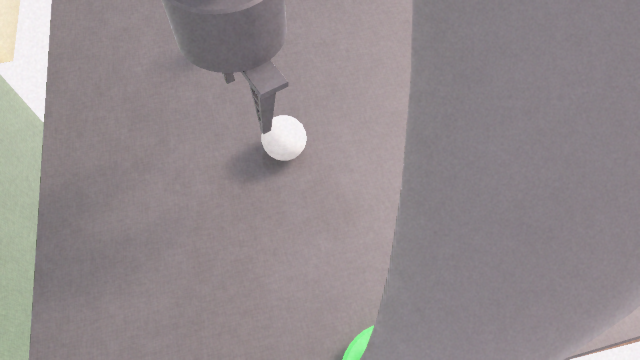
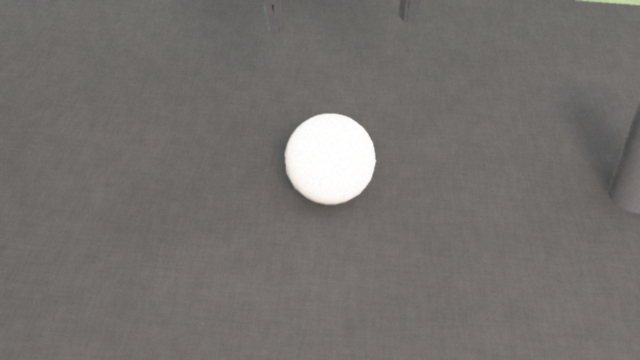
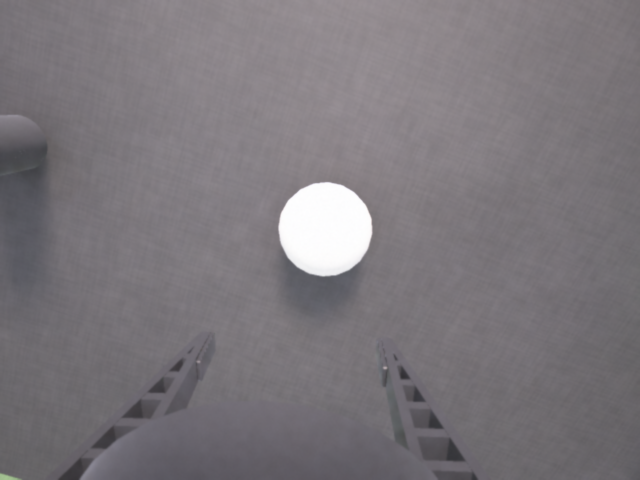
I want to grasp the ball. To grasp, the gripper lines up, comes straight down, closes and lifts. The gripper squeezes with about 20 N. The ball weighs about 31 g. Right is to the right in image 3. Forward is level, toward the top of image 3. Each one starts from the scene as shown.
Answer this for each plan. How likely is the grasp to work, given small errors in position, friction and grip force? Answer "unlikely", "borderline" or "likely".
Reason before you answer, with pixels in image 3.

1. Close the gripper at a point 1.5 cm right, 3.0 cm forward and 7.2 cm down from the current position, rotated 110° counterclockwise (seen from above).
Open fingertips: [313, 164] and [350, 272]
Their height above the table: 1.2 cm
Way in: clear.
The fingers overlap it by 3.4 cm from their tips.
Width at the pads: 4.5 cm
Once gripped, the pads press on it head-on.
Weight: about 31 g
Center of mass: [325, 229], 0.4 cm horizontally from the middle of where it's gripped
The pads can hold that.
Answer: likely

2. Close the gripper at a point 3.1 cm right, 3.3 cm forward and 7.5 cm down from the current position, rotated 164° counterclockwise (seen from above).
Open fingertips: [306, 195] and [418, 229]
Their height above the table: 1.0 cm
Way in: a finger hits the ball at [300, 215].
Answer: unlikely

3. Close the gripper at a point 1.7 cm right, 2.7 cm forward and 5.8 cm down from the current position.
Open fingertips: [275, 230] and [400, 234]
Their height above the table: 2.6 cm
Way in: clear.
The fingers overlap it by 2.0 cm from their tips.
Width at the pads: 4.5 cm
Once gripped, the pads press on it about 10° from head-on.
Weight: about 31 g
Center of mass: [325, 229], 0.1 cm horizontally from the middle of where it's gripped
The pads can hold that.
Answer: likely
